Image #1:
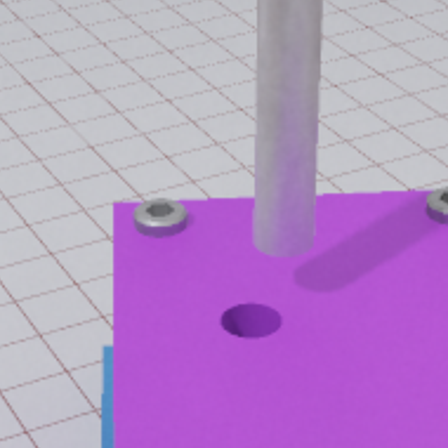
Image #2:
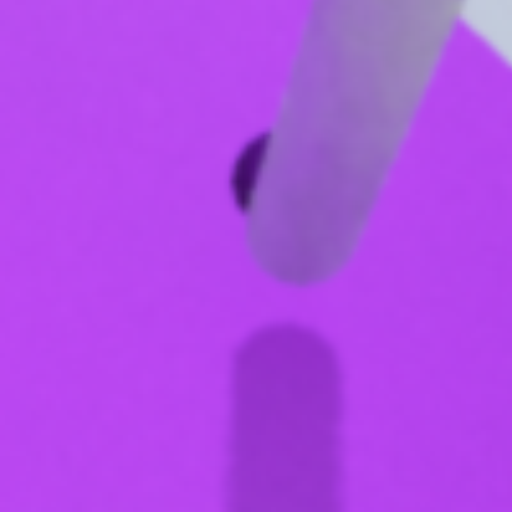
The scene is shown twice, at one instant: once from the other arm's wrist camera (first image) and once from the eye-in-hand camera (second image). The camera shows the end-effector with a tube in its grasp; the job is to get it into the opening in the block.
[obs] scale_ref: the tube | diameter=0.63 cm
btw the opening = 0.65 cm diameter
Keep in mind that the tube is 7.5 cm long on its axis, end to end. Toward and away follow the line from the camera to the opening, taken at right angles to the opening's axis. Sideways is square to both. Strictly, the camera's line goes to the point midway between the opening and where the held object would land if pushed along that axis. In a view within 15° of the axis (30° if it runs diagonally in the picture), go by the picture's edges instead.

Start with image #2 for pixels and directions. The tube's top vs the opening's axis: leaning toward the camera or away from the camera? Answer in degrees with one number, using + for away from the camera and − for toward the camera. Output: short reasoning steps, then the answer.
Tip at (301, 230)
30 mm back along its center line: (366, 56)
If it were straight, that would be at (369, 47)
The difference has a component of 10.2 px toward the camera
At about 20.31 px/mm, that's 10.2 / 20.31 = 0.5 mm
Its top leans asin(0.5 / 30) = 1° that way, so its tip points away from the camera
Answer: -1

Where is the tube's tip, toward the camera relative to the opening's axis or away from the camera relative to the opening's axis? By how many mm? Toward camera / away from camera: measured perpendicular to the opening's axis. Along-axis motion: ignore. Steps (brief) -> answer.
Image #2: tip at (301, 230), opening at (287, 182)
Image #1: tip at (283, 241), opening at (251, 320)
Let g be the gap along the axis, d the offset away from image #2's camera, and s the offset to the right in image #2
s ≈ 1.6 mm
In image #2 it looks -2.3 mm out along the axis: 0.31 g + 0.95 d - 0.01 s = -2.3
In image #1 it looks 8.2 mm out along the axis: 0.83 g - 0.28 d + 0.49 s = 8.2
Solving: g = 7.3 mm, d = -4.8 mm
Answer: Toward, 4.8 mm
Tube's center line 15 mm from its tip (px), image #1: (287, 111)
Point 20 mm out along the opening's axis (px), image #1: (250, 151)
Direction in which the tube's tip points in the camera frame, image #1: [0.03, 0.87, 0.50]
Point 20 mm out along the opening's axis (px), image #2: (327, 66)
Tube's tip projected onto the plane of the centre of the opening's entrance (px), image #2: (287, 267)
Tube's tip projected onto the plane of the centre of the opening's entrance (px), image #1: (283, 300)
